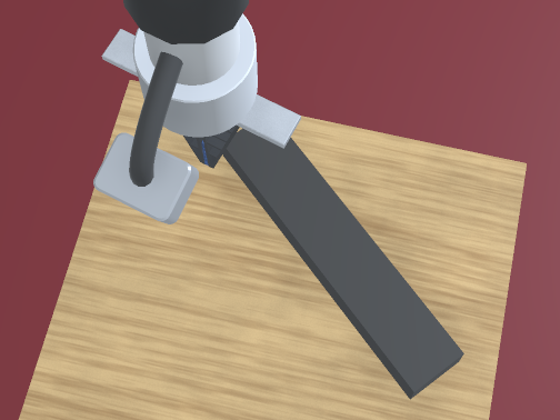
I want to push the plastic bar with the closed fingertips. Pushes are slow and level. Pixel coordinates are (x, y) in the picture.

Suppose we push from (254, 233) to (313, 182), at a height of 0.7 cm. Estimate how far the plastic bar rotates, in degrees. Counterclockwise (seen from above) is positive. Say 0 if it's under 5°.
-24
